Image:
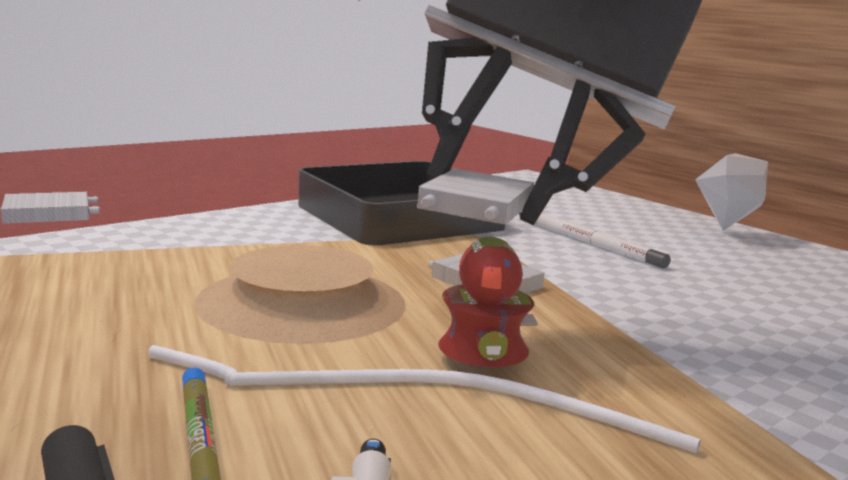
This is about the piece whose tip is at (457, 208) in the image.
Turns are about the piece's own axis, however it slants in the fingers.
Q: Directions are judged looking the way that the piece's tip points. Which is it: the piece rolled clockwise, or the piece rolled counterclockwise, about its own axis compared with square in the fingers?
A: clockwise
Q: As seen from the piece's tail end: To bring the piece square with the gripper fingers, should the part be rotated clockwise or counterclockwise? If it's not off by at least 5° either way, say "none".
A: counterclockwise
